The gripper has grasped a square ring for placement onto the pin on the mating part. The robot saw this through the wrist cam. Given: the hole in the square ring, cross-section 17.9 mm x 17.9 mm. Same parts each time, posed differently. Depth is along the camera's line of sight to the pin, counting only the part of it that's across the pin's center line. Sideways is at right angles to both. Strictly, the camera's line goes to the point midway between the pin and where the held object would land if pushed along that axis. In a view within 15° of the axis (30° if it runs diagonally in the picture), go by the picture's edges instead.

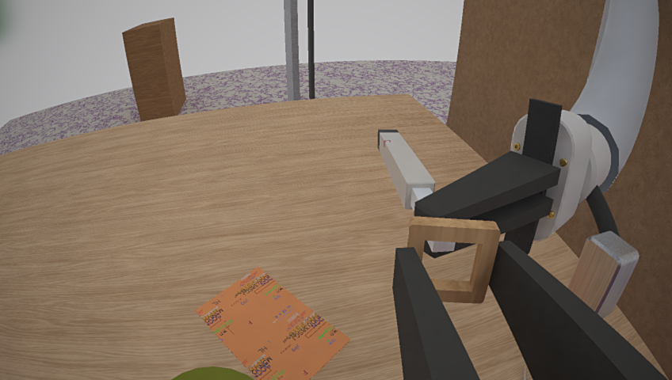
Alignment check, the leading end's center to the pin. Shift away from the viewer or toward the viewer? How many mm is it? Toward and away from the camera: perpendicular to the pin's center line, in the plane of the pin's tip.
Away, 10.5 mm

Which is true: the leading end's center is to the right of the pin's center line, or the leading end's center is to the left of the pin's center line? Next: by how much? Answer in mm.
Left, 1.4 mm

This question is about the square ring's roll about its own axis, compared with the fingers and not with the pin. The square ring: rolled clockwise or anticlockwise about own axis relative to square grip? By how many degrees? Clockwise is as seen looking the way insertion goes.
Clockwise, 0.5°

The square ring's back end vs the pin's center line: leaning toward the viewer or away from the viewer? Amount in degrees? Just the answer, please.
Toward, 10.3°

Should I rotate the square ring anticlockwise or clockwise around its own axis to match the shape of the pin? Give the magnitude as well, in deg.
0.0°
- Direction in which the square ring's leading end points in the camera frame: [0.22, -0.34, 0.91]

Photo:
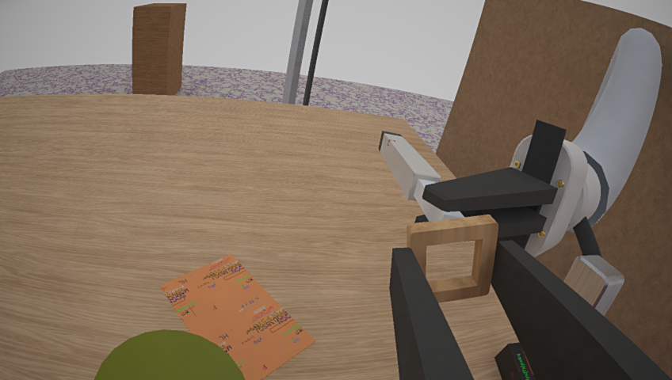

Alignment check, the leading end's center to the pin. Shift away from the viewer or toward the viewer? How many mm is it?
Away, 6.7 mm

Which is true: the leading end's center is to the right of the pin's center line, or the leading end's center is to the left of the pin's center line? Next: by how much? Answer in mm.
Left, 6.6 mm

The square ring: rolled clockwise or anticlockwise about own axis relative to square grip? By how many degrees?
Anticlockwise, 5.2°

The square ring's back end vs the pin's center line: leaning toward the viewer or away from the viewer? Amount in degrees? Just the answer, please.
Toward, 1.6°

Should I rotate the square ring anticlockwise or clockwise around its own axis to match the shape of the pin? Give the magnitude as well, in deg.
Clockwise, 16.2°
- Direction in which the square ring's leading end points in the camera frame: [0.02, -0.35, 0.94]

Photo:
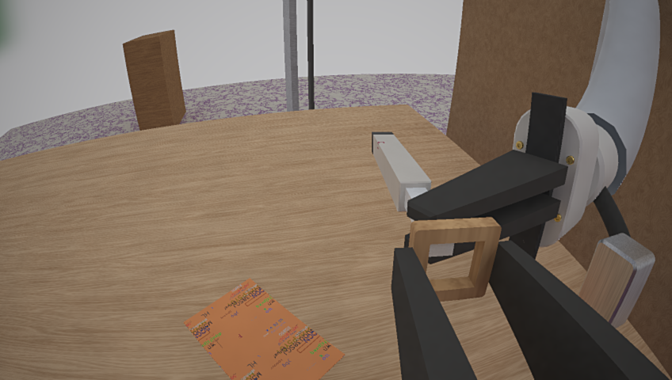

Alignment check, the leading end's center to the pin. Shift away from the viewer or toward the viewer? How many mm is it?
0.0 mm

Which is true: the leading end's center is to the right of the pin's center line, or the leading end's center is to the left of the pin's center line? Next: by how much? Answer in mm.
0.0 mm

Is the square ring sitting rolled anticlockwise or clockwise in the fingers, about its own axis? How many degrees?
0.0°

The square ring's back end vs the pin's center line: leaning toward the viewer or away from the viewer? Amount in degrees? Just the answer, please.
0.0°

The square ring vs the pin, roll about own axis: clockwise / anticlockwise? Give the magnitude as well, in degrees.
0.0°
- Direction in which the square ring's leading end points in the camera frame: [-0.01, -0.37, 0.93]

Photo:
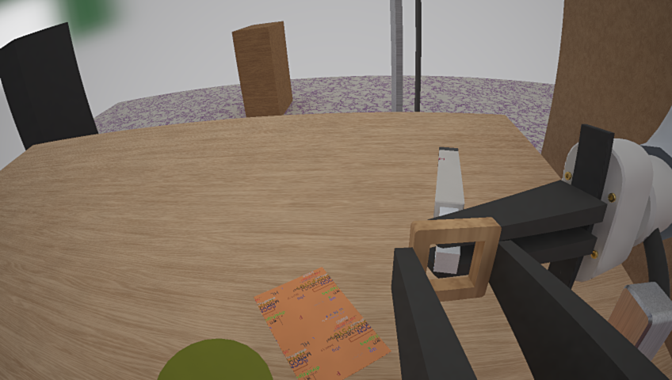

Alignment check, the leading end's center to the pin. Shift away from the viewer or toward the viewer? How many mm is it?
Away, 13.5 mm

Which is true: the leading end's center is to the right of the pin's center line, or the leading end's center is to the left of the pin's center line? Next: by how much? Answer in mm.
Right, 0.5 mm

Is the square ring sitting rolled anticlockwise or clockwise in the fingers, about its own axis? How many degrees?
0.0°

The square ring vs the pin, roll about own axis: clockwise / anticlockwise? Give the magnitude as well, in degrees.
Clockwise, 0.5°
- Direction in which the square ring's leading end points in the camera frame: [-0.01, -0.37, 0.93]

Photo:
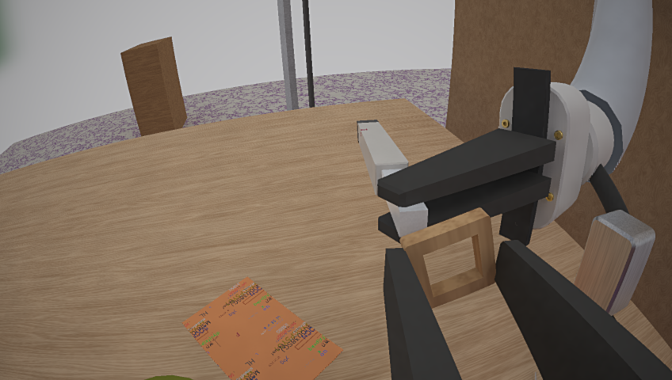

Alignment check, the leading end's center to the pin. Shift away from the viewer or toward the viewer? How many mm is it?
Toward, 13.3 mm

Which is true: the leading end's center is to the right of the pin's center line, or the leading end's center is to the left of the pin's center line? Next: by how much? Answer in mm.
Right, 5.2 mm

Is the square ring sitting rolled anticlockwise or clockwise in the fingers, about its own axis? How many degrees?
Anticlockwise, 18.3°

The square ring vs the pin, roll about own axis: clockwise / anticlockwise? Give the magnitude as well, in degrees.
Anticlockwise, 15.5°
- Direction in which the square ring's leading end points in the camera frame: [-0.06, -0.37, 0.93]

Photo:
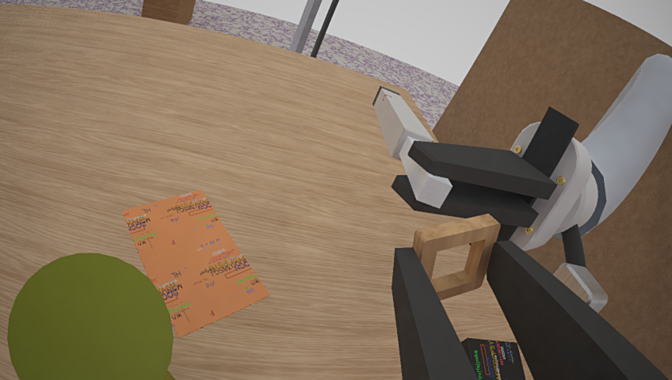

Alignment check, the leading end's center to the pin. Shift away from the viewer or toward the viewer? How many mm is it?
Toward, 14.9 mm

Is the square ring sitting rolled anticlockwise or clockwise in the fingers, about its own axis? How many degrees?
0.0°

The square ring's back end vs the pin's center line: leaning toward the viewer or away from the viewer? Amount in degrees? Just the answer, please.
Away, 8.4°

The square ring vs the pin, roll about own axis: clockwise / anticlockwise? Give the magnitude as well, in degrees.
Anticlockwise, 21.9°
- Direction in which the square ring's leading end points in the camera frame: [-0.25, -0.46, 0.85]

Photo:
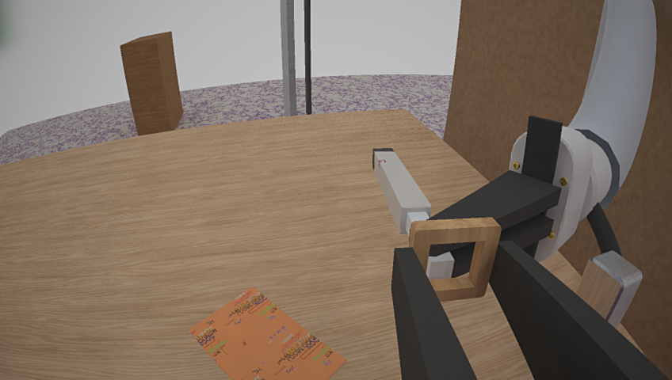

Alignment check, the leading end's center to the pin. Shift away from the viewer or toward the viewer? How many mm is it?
Away, 13.6 mm

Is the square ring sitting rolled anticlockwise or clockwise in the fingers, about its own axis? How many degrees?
0.0°

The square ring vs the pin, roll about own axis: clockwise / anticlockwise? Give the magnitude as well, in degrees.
0.0°
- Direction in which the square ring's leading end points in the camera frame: [-0.01, -0.37, 0.93]

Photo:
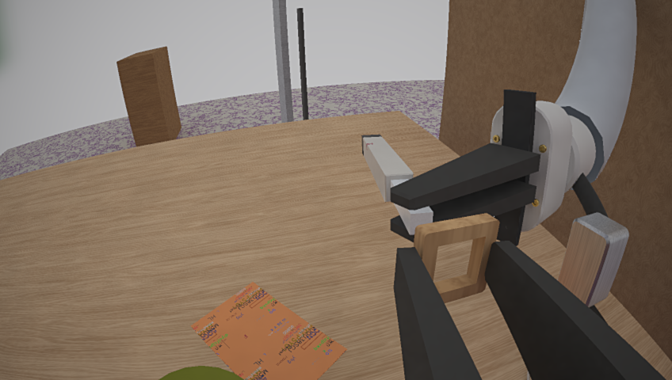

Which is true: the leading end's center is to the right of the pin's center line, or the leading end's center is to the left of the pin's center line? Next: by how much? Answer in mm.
Right, 2.1 mm

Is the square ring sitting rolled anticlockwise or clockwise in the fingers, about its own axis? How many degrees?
Anticlockwise, 0.1°

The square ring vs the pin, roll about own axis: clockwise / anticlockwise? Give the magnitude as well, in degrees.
Clockwise, 2.2°
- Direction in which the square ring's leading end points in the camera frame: [-0.25, -0.32, 0.91]
